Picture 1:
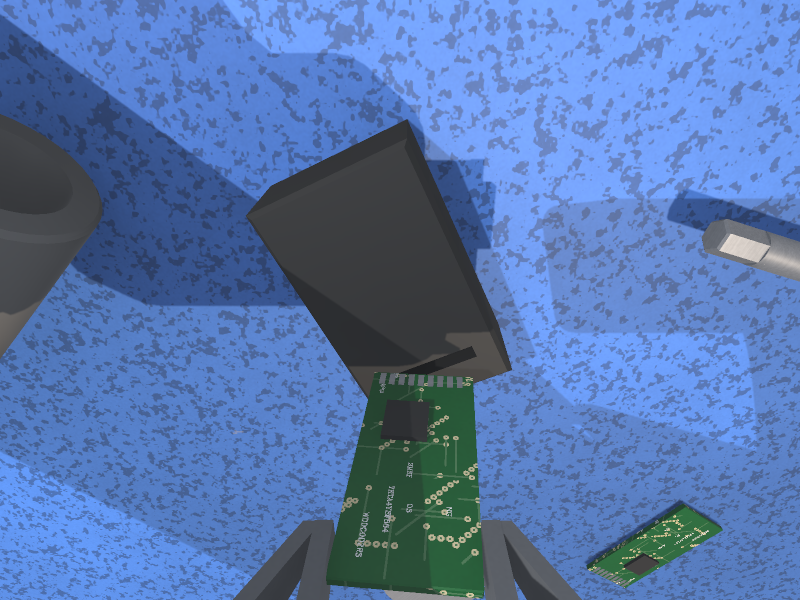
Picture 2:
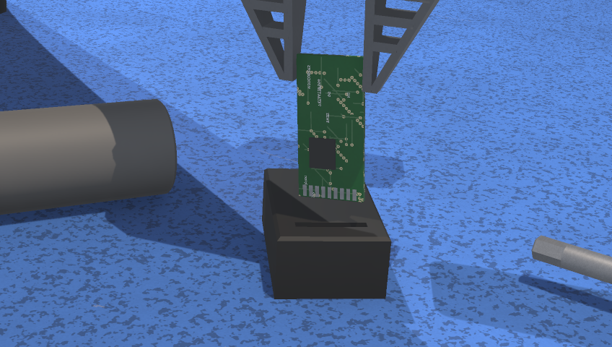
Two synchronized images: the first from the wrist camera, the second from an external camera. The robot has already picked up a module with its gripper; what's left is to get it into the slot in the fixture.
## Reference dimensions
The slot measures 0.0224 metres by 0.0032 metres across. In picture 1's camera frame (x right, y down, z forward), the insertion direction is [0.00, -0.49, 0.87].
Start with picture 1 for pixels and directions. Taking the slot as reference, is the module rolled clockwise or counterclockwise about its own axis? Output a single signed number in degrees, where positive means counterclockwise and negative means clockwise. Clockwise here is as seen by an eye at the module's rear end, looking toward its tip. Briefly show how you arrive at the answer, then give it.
Across its tip, its midline runs from (375, 374) to (472, 379)
Matched to the slot, that would run from (380, 390) to (469, 362)
So it's rolled about 25° clockwise
Answer: -25
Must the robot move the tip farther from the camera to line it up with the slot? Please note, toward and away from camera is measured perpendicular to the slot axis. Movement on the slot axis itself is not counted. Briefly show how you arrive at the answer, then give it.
Picture 1: tip at (423, 377), slot at (428, 368)
Picture 2: tip at (331, 198), slot at (331, 224)
Let g be the gap along the axis, d the offset away from picture 1's camera, and s the offset to the right in picture 1
s ≈ -1.3 mm
In picture 1 it looks 1.8 mm out along the axis: 0.62 g + 0.78 d + 0.01 s = 1.8
In picture 2 it looks 8.0 mm out along the axis: 0.91 g - 0.4 d - 0.09 s = 8.0
Solving: g = 7.2 mm, d = -3.4 mm
Answer: Yes
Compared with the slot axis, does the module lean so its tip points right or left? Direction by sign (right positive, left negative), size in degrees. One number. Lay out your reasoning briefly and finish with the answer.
Tip at (423, 377)
30 mm back along its center line: (412, 494)
If it were straight, that would be at (428, 499)
The difference has a component of 16.1 px left
At about 6.34 px/mm, that's 16.1 / 6.34 = 2.5 mm
Its rear end leans asin(2.5 / 30) = 5° that way, so its tip points right
Answer: 5
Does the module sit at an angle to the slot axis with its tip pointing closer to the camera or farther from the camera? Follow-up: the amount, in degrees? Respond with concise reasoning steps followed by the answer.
If it were straight, the module would be seen about 39° from end-on
It's seen about 38° from end-on
Its rear end leans 39 - 38 = 1° closer to the camera, so its tip points farther from the camera
Answer: Farther, 1°
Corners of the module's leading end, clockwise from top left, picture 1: (374, 371), (472, 376), (472, 382), (375, 377)
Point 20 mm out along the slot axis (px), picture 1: (432, 433)
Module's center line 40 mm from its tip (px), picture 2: (330, 70)
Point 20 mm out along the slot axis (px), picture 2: (335, 164)
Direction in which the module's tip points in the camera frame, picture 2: [0.01, 0.95, 0.31]
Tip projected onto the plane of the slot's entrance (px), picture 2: (329, 219)
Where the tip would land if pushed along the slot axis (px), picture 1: (422, 356)
